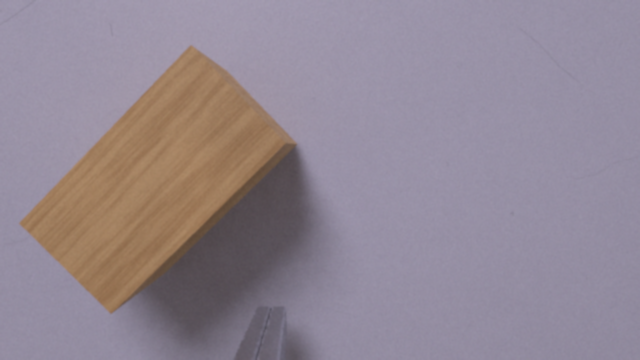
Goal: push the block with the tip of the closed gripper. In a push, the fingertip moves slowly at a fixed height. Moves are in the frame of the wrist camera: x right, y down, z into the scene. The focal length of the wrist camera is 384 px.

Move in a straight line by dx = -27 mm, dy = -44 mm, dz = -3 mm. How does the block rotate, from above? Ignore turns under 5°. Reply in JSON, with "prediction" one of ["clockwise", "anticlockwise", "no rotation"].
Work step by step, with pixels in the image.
The push goes from (272, 317) to (195, 196).
In the image, it goes mostly up.
The center of mass is at (176, 178). Projected to the push's height, it's at (181, 177).
The push's line passes through the center of mass.
Pushing up, through the center of mass, slides it with almost no turn.
Answer: {"prediction": "no rotation"}
